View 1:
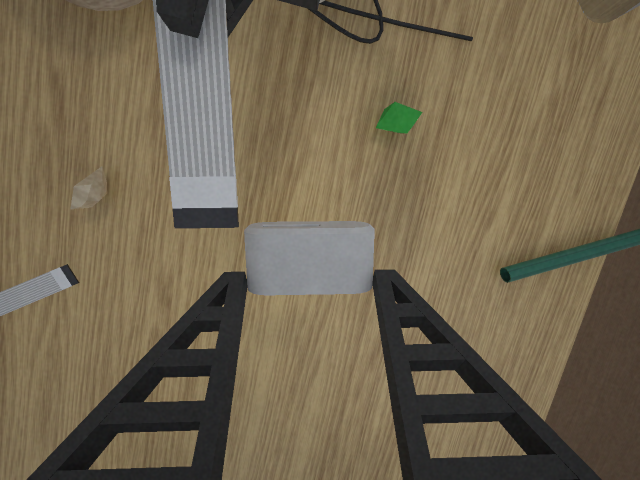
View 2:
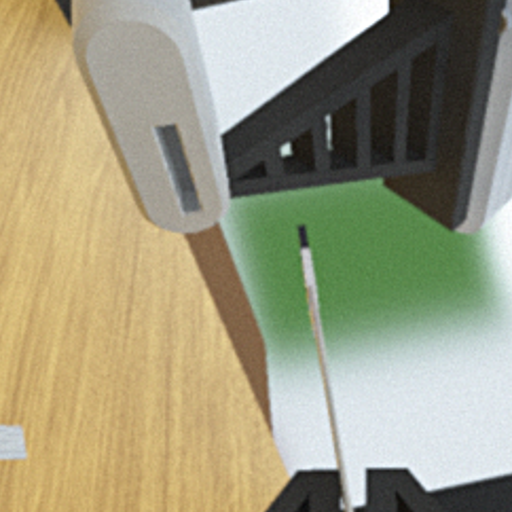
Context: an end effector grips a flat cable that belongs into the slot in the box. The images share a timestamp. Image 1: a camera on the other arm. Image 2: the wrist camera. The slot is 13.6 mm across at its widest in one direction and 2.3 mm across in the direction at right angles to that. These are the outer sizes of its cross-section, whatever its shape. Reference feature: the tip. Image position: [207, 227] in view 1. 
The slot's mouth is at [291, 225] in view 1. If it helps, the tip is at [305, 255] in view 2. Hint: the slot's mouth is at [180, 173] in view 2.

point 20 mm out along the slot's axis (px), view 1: [289, 139]
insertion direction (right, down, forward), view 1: [0.00, 0.97, 0.23]
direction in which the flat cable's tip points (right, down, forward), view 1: [0.01, 0.98, 0.19]
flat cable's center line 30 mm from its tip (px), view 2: [338, 451]
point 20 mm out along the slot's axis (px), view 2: [195, 309]
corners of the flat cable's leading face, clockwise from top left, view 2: [297, 225], [305, 224], [312, 281], [304, 282]
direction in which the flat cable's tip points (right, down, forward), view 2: [-0.18, -0.87, 0.47]
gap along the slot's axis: 2 mm
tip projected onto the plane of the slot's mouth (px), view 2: [302, 243]
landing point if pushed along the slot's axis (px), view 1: [207, 238]
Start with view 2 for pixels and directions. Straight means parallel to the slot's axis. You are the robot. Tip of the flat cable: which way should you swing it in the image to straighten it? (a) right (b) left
b
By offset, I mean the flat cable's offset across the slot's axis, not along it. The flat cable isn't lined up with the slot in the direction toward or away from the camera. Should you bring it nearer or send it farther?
Nearer
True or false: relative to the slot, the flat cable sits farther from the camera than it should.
True
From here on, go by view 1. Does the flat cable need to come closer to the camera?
No.
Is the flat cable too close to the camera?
Yes.
